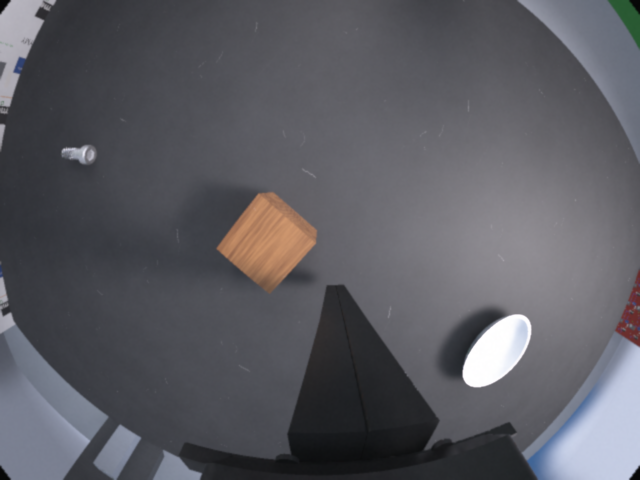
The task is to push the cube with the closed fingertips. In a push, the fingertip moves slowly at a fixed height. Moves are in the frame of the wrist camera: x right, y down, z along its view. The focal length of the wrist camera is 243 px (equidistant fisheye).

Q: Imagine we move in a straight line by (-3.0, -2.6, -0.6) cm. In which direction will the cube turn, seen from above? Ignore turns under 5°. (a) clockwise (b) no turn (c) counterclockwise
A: b
